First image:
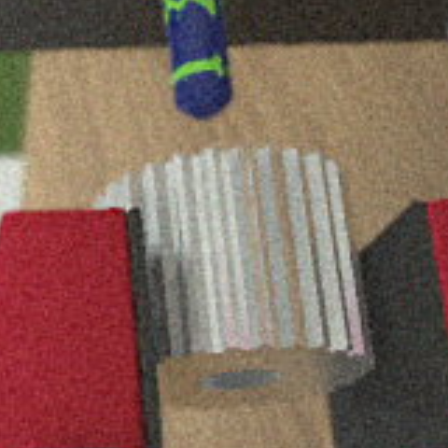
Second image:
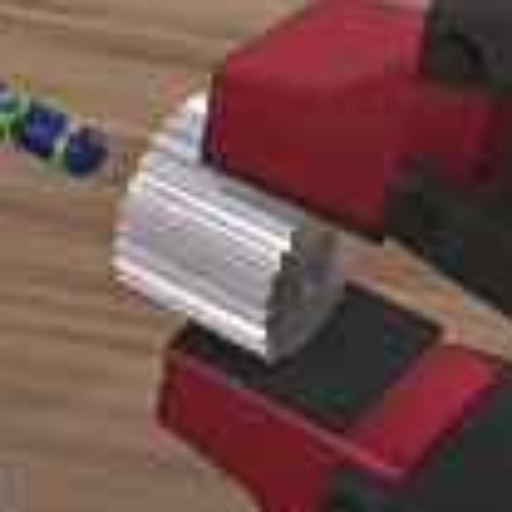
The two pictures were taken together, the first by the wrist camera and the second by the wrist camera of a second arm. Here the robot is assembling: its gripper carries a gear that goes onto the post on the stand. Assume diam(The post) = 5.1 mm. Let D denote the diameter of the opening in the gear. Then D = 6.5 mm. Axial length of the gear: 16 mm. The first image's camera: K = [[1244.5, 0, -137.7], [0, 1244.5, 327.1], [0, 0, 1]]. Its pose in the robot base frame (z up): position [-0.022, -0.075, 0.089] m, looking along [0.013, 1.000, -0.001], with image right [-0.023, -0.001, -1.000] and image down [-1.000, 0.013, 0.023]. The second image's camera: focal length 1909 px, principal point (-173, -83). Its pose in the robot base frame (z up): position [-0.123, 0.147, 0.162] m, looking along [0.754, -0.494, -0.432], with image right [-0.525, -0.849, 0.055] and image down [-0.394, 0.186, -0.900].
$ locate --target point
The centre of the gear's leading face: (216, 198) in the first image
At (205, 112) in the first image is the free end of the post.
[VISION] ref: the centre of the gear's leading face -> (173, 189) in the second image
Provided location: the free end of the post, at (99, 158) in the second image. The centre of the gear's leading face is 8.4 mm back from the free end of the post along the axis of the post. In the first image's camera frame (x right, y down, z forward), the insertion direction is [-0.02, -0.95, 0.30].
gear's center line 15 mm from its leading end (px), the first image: (236, 368)
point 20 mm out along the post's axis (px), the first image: (230, 330)
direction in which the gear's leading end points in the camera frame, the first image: [-0.02, -0.95, 0.30]
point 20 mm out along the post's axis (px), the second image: (274, 243)
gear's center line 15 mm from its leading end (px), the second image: (310, 255)
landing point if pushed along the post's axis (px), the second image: (103, 155)
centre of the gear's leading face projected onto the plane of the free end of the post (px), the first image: (206, 109)
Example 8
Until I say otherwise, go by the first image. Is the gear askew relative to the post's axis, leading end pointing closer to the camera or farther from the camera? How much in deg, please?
0.0°
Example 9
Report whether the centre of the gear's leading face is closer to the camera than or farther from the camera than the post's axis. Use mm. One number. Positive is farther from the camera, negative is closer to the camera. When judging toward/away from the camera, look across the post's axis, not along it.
-1
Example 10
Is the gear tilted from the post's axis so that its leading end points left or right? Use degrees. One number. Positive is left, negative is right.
0.1
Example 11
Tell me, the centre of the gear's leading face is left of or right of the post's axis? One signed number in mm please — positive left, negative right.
0
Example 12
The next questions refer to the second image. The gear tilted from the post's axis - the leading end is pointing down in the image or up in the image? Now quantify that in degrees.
up, 0.1°
